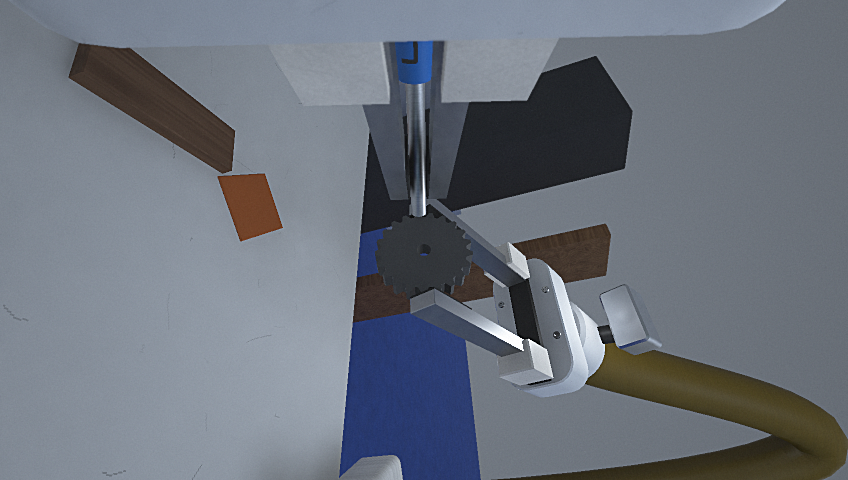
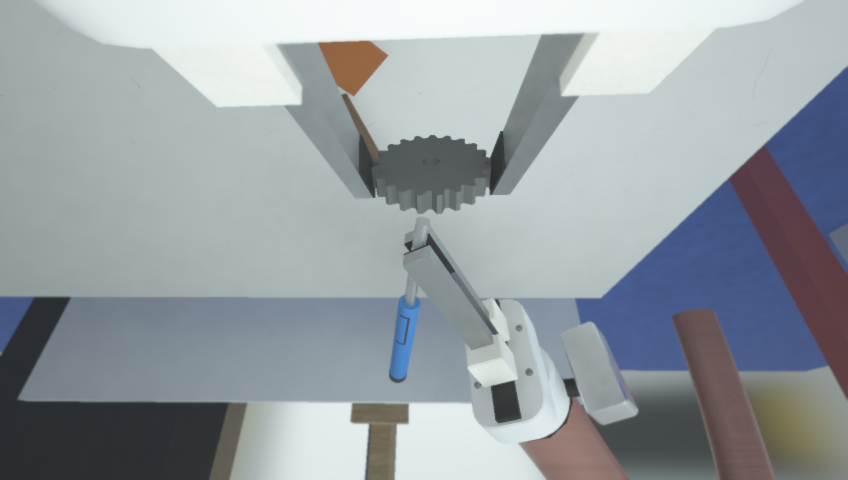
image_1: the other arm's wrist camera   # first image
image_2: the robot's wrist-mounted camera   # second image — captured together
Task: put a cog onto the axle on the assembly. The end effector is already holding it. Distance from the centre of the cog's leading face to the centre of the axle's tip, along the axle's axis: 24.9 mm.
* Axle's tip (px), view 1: (418, 212)
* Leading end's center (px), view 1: (423, 249)
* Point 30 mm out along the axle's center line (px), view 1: (420, 255)
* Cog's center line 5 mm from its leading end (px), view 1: (423, 255)
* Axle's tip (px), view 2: (422, 220)
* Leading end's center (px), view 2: (431, 179)
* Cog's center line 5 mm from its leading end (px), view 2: (431, 169)
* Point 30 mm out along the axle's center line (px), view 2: (431, 166)
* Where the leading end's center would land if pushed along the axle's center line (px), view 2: (424, 223)
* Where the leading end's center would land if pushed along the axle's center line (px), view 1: (423, 212)
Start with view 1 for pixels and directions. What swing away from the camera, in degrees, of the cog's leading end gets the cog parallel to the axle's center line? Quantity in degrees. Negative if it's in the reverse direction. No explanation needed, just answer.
9
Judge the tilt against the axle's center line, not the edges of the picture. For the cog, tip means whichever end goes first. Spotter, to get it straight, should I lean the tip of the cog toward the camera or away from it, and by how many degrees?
Away from the camera, 9°
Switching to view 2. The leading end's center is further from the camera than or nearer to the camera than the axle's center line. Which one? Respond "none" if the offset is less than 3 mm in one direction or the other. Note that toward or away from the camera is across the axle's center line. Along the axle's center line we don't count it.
none
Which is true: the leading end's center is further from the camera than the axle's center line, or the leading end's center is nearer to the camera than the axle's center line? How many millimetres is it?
1.9 mm nearer
